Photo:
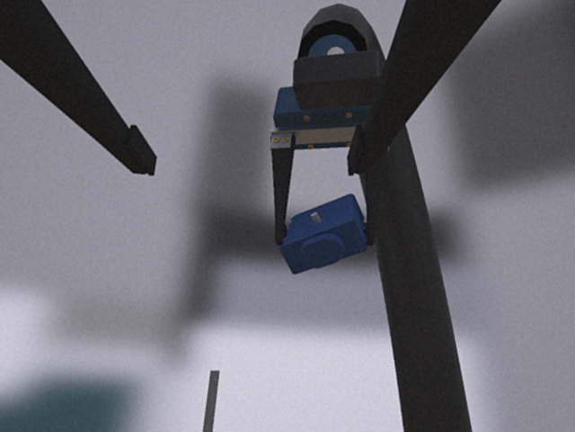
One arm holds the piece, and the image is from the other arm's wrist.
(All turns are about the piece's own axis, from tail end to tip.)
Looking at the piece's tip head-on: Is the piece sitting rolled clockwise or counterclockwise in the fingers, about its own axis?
counterclockwise
